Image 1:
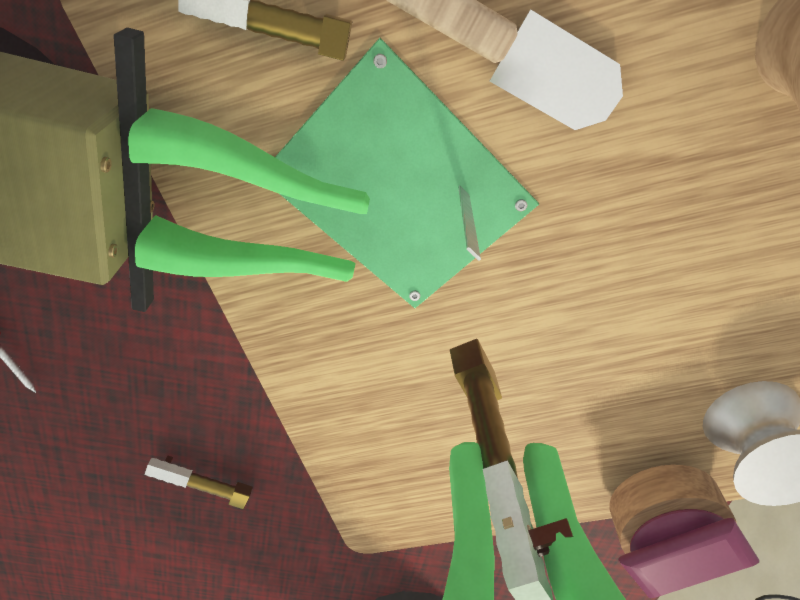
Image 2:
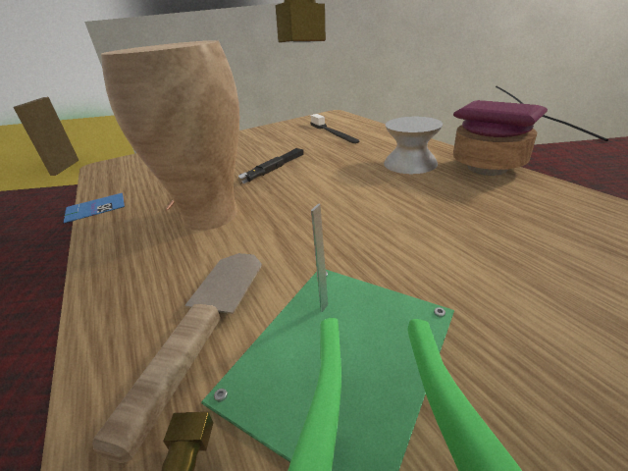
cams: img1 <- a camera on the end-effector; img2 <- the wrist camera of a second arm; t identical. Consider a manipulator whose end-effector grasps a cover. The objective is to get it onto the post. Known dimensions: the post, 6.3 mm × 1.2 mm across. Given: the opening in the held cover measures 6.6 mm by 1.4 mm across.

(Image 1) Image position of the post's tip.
(473, 253)
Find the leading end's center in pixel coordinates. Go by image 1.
(472, 360)
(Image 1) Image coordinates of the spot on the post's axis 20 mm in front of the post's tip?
(478, 284)
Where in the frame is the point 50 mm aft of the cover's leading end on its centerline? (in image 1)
(520, 551)
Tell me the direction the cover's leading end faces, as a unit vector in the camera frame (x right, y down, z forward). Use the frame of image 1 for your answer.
[-0.06, -0.58, 0.81]
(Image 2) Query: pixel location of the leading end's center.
(302, 41)
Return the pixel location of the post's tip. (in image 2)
(315, 207)
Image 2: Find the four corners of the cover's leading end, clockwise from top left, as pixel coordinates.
(277, 42), (291, 41), (326, 40), (311, 42)
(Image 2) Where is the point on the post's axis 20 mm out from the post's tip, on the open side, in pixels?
(311, 159)
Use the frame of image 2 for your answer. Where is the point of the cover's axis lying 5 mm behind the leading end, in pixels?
(301, 21)
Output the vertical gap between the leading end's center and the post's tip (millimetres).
58 mm
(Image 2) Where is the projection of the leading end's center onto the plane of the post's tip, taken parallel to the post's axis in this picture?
(316, 212)
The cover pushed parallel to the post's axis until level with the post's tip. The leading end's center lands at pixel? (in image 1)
(459, 251)
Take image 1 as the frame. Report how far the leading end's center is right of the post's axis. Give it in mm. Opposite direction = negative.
-4
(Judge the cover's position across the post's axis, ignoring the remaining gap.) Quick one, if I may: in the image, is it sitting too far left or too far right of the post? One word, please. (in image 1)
left
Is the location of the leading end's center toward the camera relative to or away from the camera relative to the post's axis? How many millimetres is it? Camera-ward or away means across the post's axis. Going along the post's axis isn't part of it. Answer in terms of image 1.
toward, 1 mm
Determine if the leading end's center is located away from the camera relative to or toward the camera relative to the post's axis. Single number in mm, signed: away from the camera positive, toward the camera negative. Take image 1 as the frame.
-1
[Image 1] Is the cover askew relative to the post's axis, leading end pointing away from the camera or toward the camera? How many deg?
toward, 4 degrees
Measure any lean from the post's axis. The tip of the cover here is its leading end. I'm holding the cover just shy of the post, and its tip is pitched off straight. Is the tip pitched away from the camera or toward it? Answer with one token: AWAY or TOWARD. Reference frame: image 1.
TOWARD
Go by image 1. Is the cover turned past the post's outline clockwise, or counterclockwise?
clockwise
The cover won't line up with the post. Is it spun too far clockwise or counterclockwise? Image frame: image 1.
It's spun 20° too far clockwise.
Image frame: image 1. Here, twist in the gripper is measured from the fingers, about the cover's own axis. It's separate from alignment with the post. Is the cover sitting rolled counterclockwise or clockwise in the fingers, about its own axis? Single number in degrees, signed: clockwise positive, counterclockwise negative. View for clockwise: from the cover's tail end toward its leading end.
-26
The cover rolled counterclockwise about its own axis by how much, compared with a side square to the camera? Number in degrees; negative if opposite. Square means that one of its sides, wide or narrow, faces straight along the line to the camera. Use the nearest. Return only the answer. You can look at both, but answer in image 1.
+11
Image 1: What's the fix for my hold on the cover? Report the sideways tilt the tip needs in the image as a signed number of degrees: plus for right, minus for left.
5°
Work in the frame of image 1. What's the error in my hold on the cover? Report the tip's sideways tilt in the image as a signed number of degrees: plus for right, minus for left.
-5°
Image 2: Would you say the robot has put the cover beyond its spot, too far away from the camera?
No
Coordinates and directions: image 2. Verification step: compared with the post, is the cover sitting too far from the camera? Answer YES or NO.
NO
